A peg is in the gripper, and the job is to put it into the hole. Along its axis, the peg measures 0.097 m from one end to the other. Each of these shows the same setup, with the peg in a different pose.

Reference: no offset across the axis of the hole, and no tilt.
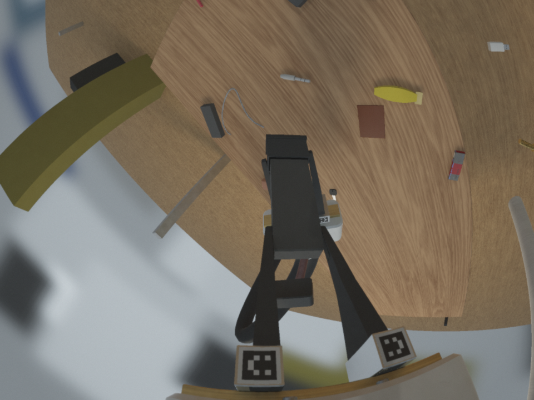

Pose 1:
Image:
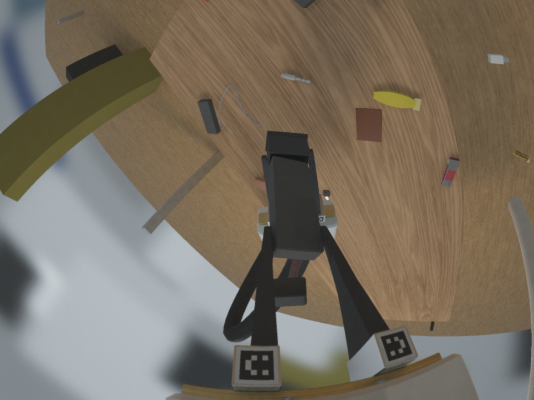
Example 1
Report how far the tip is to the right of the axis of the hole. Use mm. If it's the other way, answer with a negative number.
-1.3
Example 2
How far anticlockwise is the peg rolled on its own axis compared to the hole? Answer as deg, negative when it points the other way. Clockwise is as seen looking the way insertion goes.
-10

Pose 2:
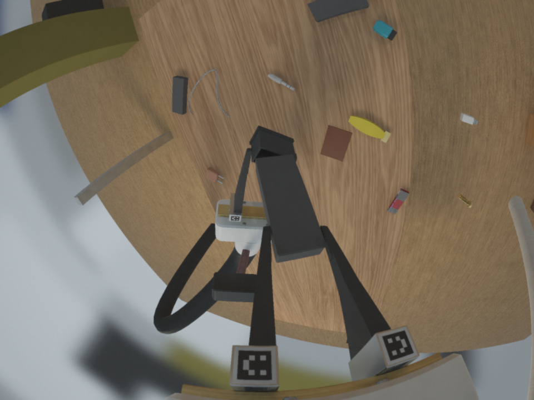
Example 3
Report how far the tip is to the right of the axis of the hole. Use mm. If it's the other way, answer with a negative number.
-0.8
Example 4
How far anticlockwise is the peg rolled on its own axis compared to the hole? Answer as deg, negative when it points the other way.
+25

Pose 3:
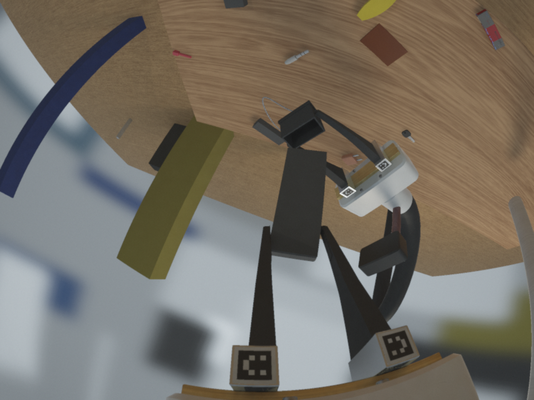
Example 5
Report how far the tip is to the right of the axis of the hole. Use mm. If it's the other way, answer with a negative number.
-1.1
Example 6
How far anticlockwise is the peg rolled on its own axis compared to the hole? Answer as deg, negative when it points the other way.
-35

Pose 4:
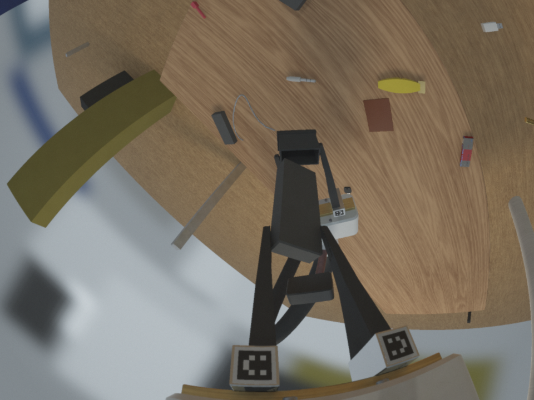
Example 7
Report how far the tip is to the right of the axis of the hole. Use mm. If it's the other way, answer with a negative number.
-6.3
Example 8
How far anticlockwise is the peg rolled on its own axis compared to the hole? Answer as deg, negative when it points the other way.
-29

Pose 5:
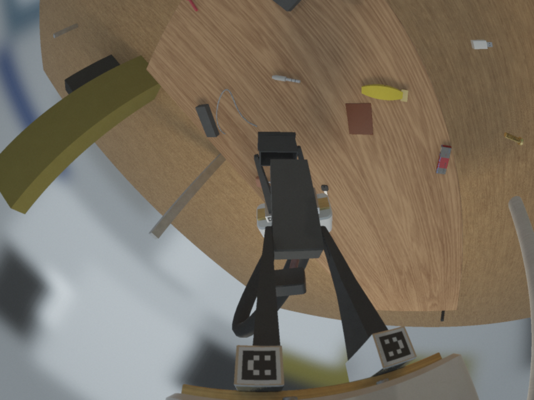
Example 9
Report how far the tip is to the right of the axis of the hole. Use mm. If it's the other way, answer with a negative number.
+9.3
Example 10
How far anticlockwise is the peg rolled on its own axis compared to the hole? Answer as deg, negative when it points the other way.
+2

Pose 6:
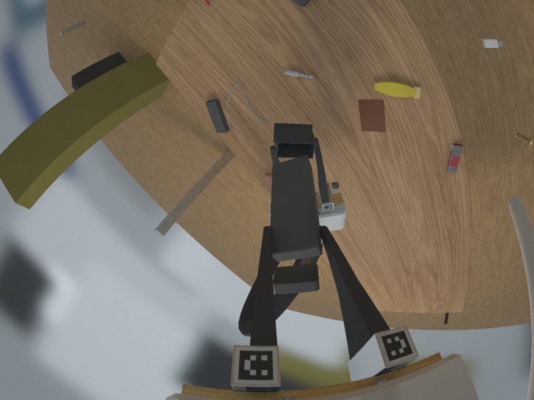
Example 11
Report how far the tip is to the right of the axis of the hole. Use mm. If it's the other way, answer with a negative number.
-6.1
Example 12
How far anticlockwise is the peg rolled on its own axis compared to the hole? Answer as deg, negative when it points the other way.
+24

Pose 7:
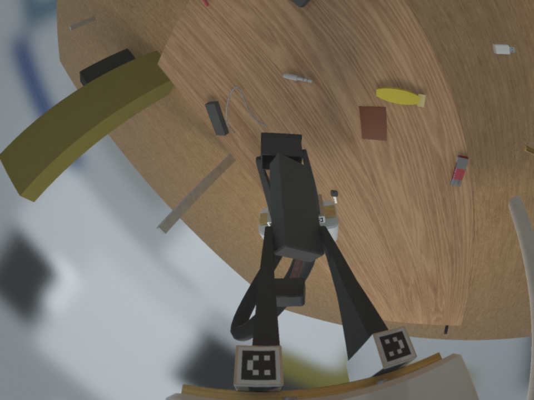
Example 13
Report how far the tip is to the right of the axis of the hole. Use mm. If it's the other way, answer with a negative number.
+8.0
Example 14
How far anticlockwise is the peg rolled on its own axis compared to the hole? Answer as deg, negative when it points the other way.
-29
